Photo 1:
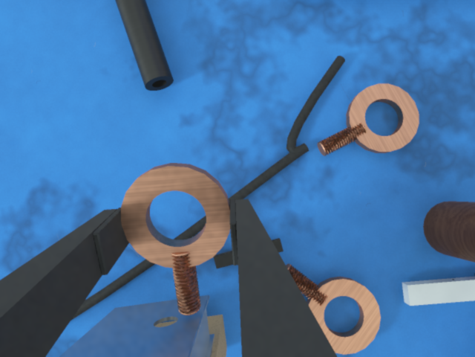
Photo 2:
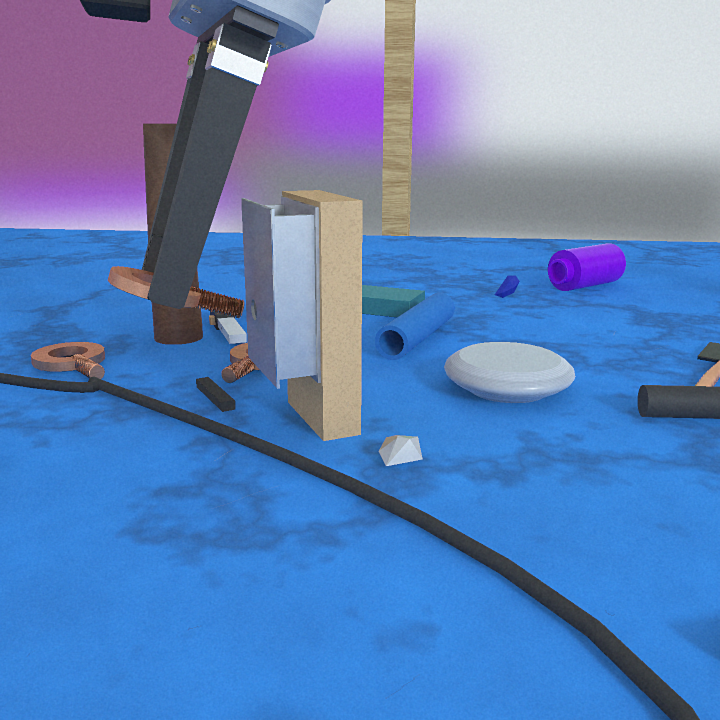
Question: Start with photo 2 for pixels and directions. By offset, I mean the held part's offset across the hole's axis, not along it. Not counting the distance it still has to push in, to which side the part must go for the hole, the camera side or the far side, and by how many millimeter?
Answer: To the camera side, 10.6 mm.
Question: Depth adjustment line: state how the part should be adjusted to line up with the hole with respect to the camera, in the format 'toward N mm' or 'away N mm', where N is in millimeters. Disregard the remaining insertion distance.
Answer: toward 10.6 mm
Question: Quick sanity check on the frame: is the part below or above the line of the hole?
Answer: Above
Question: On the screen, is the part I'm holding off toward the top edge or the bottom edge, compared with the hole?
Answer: top
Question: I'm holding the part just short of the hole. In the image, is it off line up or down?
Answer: up
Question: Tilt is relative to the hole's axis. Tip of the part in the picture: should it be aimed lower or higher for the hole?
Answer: higher
